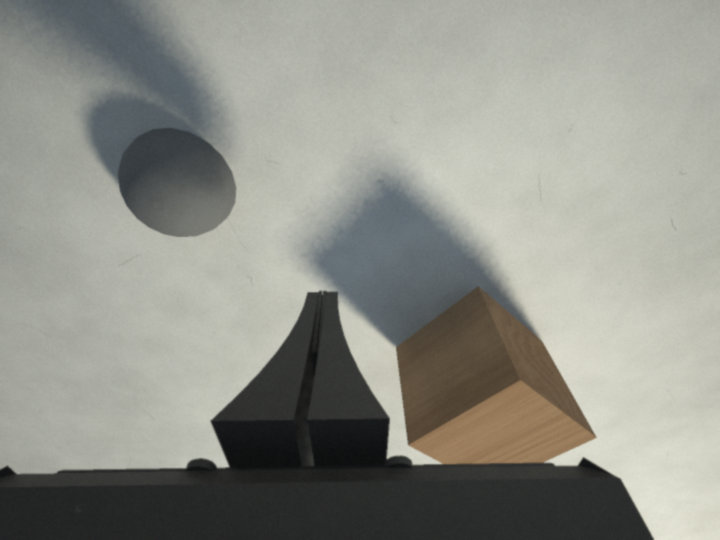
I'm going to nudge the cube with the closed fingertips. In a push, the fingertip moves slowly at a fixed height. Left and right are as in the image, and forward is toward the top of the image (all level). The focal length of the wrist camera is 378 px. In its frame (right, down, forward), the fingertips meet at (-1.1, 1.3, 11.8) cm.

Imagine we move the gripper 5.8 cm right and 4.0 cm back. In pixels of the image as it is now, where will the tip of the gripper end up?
(486, 391)

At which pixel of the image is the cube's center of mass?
(483, 386)

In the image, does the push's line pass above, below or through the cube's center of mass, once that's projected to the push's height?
Above it

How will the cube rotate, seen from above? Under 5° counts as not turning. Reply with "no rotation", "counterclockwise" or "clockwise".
clockwise
